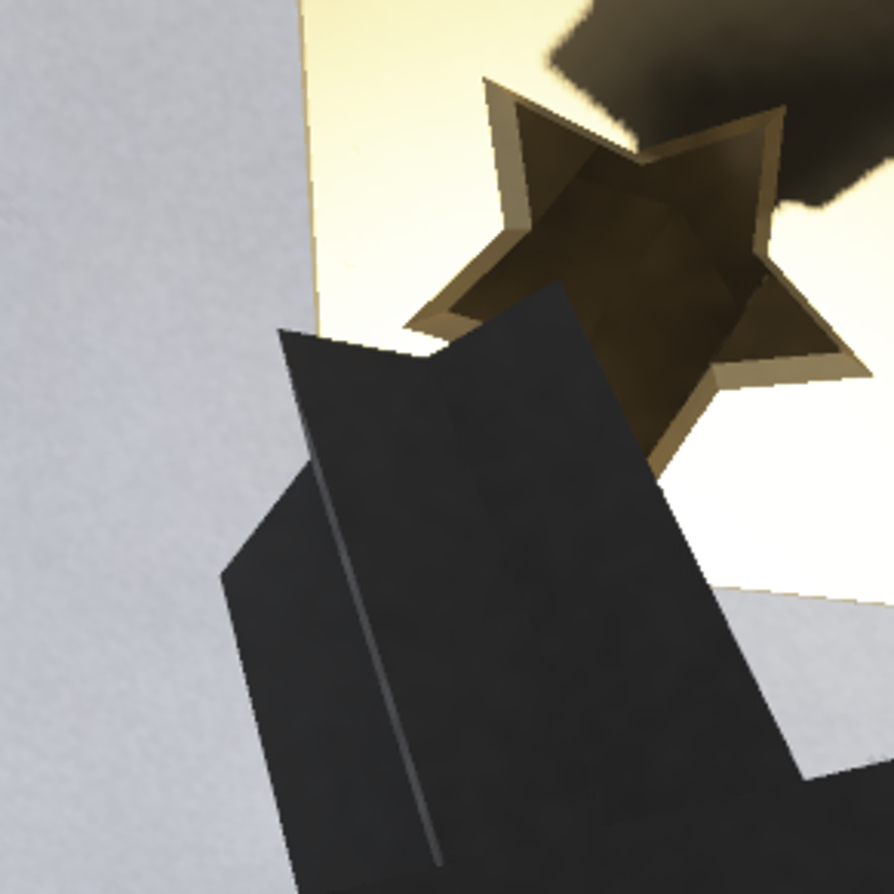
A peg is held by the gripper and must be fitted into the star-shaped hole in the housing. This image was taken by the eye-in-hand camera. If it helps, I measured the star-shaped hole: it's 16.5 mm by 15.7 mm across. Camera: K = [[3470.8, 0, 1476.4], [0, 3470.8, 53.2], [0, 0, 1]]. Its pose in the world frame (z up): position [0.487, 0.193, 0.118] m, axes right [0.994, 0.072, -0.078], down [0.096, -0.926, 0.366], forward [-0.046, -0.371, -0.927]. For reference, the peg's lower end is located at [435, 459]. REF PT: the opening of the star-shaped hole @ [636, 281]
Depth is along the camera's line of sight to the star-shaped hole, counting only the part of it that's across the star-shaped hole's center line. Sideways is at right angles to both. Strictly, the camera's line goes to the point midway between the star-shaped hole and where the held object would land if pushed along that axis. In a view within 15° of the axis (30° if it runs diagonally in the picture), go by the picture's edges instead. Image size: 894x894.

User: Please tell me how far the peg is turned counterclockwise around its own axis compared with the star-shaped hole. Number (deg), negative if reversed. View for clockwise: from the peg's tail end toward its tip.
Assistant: 4
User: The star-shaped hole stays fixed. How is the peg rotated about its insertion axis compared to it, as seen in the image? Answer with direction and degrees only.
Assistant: counterclockwise 4 degrees
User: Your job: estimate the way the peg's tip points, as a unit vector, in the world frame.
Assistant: [-0.49, -0.01, -0.87]
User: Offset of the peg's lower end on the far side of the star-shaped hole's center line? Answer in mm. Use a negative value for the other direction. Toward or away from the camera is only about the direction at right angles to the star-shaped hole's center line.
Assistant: 3.4
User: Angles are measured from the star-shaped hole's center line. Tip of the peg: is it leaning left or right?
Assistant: Left.
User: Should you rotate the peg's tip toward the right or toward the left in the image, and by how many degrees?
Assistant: Toward the right, 24°
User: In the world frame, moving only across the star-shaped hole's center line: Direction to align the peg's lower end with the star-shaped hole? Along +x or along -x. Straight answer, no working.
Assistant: +x
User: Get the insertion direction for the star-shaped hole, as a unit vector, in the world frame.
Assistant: [0.00, 0.00, -1.00]
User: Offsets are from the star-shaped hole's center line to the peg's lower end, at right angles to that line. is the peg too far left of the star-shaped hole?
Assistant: yes
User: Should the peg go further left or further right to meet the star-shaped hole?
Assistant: right
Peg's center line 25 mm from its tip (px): [572, 824]
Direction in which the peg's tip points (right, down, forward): [-0.42, -0.36, 0.83]
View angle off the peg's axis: 29 degrees
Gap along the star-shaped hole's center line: 12.9 mm
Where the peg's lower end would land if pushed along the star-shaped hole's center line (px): [548, 309]
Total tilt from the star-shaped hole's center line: 29 degrees
